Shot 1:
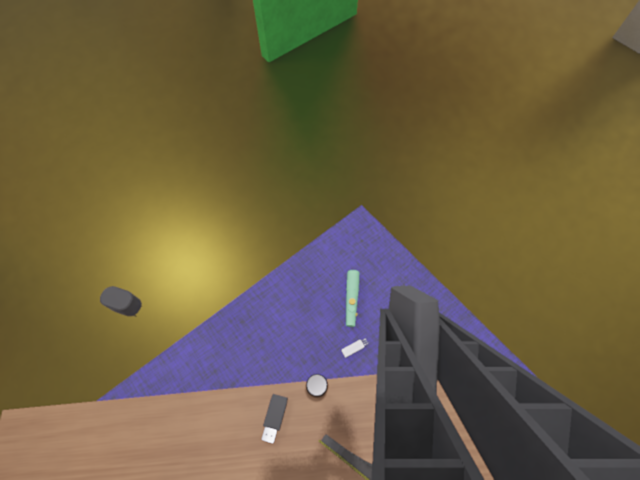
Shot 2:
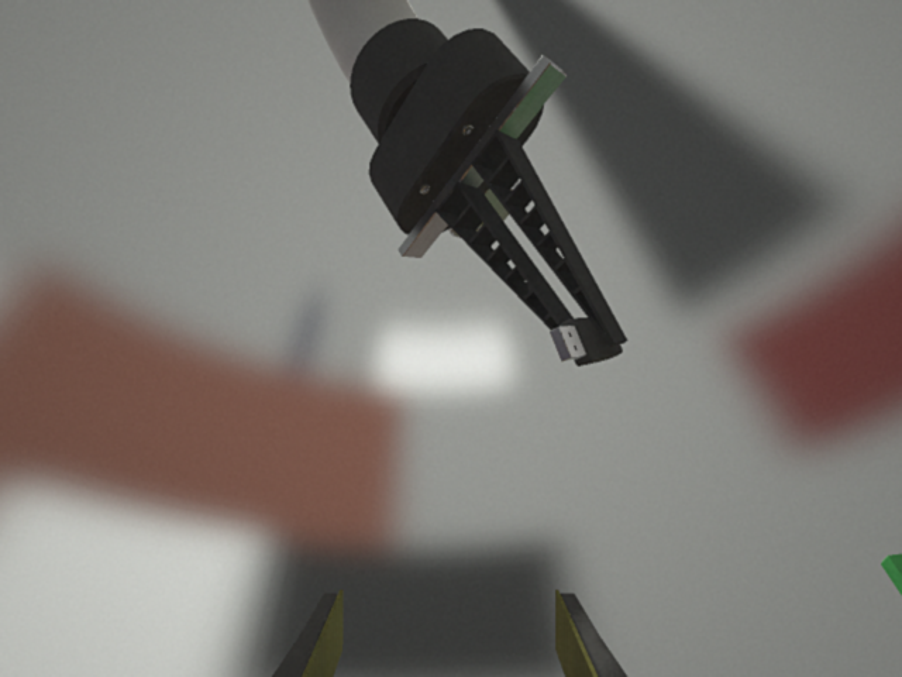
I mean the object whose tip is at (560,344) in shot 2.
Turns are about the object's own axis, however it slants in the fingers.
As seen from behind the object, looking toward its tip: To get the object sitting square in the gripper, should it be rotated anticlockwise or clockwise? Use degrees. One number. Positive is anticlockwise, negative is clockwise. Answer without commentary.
-14
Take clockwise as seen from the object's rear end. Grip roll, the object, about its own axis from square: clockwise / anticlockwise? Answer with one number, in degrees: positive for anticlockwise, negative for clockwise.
14
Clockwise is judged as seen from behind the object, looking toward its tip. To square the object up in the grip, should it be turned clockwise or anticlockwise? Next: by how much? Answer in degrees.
clockwise, 14°
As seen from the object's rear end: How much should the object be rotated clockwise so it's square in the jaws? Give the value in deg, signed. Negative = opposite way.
14
